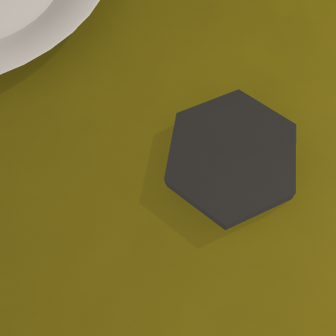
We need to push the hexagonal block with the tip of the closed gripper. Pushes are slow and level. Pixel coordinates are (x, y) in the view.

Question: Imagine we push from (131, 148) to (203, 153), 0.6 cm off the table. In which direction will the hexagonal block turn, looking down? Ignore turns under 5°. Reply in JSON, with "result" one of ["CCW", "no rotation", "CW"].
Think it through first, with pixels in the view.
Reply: In the view, it goes mostly right.
The center of mass is at (232, 155).
The push's line passes through the center of mass.
Pushing right, through the center of mass, slides it with almost no turn.
Answer: {"result": "no rotation"}
